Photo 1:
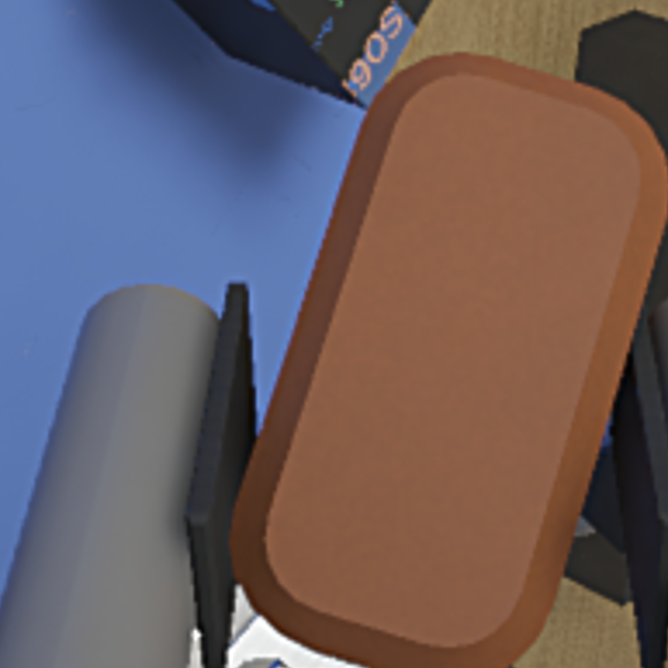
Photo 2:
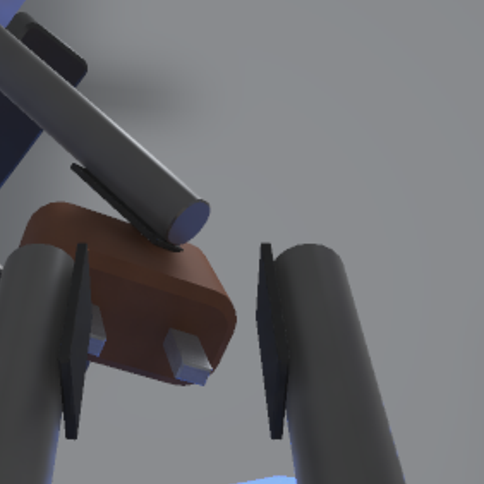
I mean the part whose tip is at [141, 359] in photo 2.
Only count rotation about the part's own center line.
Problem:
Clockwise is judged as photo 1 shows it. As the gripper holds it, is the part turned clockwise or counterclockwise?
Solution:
Clockwise

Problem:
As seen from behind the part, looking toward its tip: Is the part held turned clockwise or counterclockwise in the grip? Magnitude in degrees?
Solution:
Clockwise, 17°

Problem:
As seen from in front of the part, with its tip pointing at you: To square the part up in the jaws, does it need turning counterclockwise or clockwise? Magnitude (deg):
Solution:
Clockwise, 17°

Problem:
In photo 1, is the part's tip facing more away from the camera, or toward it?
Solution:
Away
